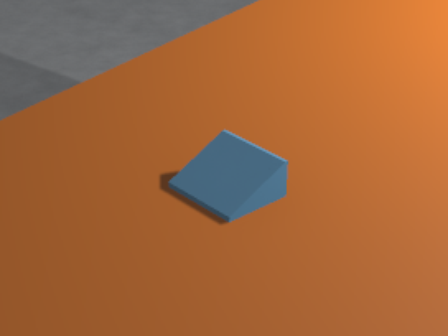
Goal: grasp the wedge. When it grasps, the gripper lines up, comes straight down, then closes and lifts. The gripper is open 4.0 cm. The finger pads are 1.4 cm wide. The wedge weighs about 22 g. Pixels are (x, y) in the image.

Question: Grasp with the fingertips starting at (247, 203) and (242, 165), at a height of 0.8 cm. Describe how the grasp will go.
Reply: A finger hits the wedge on the way in.
